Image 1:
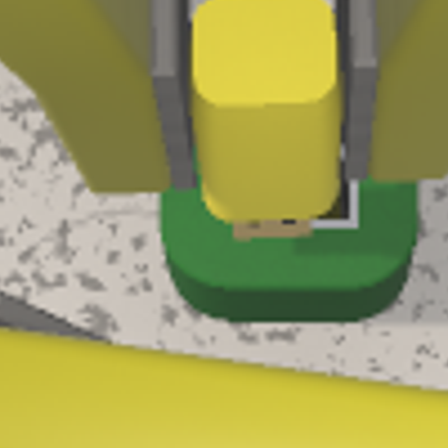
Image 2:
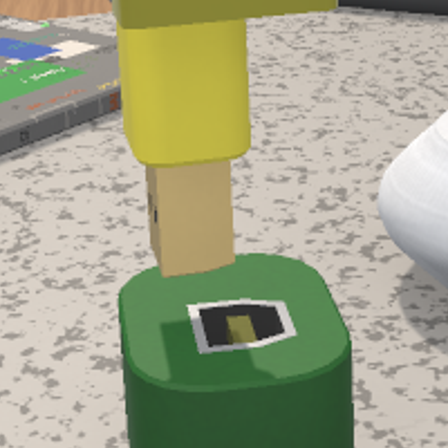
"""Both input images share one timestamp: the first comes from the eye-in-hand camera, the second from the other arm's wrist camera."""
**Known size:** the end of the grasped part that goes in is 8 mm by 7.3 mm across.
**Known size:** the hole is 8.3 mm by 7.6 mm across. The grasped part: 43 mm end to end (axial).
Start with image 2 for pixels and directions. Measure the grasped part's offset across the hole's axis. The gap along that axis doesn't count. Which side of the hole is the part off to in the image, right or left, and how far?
Left, 4 mm
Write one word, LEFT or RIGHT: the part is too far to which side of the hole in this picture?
LEFT
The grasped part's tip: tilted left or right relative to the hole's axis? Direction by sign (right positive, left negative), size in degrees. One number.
0.0
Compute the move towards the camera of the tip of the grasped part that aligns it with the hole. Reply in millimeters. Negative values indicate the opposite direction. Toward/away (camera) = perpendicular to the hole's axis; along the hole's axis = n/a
4
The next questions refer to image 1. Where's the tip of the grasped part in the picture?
[271, 205]
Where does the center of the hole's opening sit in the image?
[311, 185]
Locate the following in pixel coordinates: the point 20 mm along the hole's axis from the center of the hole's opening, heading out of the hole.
[313, 122]
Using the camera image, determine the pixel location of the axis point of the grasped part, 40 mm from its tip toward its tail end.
[264, 62]
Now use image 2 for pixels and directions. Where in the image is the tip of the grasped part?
[193, 257]
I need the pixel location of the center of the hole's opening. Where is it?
[241, 323]
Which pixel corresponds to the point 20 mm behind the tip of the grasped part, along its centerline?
[181, 63]
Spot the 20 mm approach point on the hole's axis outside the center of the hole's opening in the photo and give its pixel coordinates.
[232, 128]
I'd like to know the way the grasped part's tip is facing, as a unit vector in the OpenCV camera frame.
[0.04, 0.96, 0.28]
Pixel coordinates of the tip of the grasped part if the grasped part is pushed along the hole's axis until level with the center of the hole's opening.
[196, 308]
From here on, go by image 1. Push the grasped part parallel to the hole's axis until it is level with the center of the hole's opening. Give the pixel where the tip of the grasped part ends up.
[271, 220]
